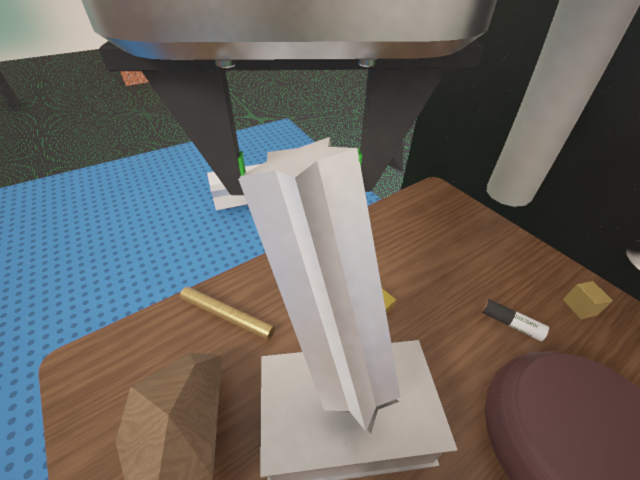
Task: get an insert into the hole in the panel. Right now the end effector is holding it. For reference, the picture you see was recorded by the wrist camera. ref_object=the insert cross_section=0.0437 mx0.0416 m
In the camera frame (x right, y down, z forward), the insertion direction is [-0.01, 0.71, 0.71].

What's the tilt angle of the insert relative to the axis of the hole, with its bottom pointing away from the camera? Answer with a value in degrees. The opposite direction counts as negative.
-9.3
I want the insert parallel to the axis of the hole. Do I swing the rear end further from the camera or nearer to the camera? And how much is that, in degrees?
Nearer, 9.3°
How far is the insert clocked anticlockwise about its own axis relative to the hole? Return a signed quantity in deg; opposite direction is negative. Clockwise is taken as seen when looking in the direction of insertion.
-3.2
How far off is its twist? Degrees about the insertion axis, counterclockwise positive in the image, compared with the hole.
-3.2
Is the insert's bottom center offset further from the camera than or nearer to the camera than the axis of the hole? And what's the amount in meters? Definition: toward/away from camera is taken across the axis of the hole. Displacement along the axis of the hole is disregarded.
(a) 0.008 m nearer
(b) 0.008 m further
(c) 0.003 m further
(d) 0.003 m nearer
a
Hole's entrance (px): (362, 394)
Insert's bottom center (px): (360, 392)
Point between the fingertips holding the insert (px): (301, 190)
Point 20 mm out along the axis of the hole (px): (366, 381)
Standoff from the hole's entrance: 0.021 m
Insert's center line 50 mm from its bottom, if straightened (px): (370, 352)
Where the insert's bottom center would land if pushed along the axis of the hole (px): (357, 405)
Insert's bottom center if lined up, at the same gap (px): (366, 380)
